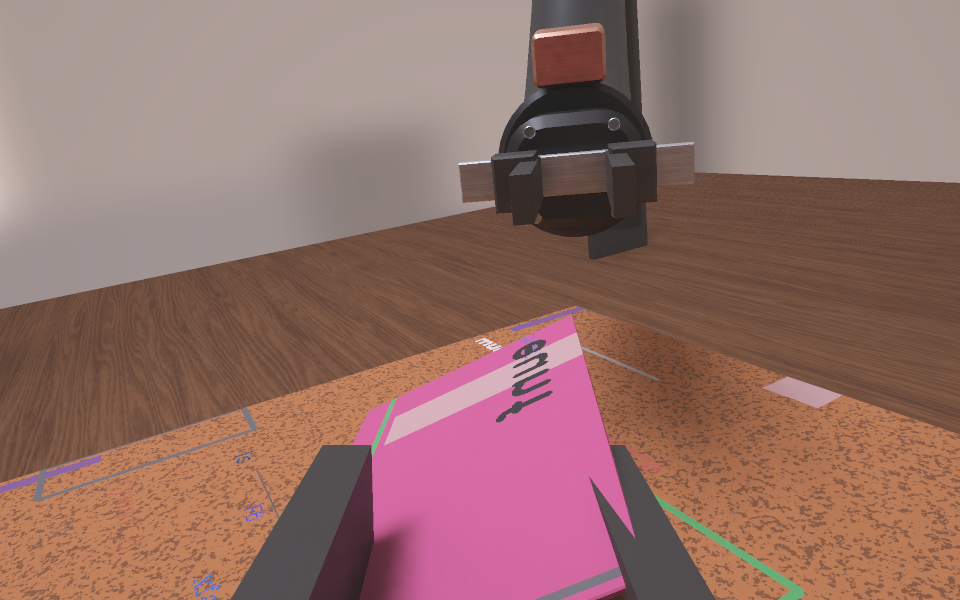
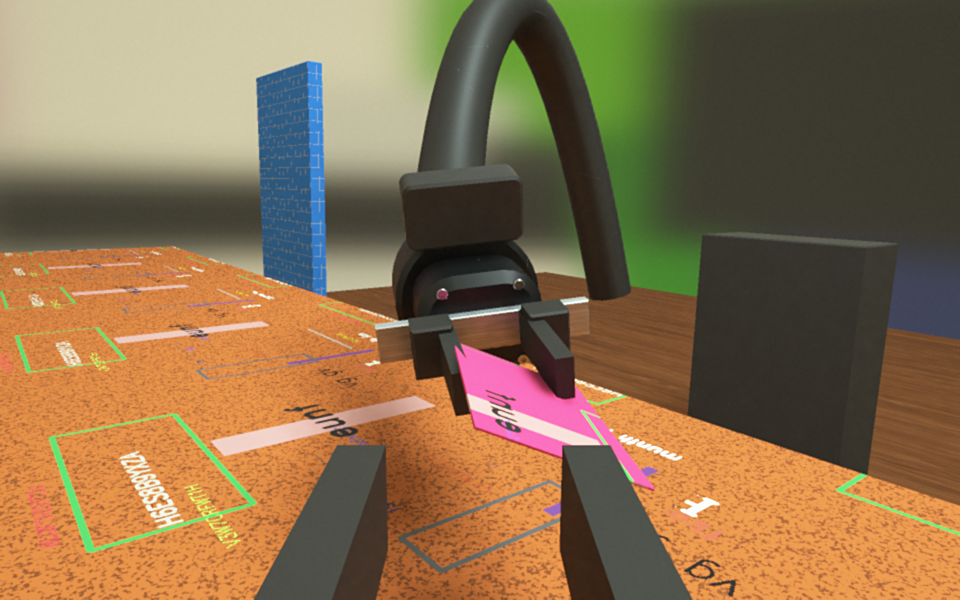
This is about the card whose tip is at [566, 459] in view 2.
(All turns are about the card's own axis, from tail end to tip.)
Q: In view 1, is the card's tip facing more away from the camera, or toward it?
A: Away

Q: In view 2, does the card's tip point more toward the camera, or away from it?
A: Toward

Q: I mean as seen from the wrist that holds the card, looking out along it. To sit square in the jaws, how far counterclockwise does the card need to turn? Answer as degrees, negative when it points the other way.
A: -28.1
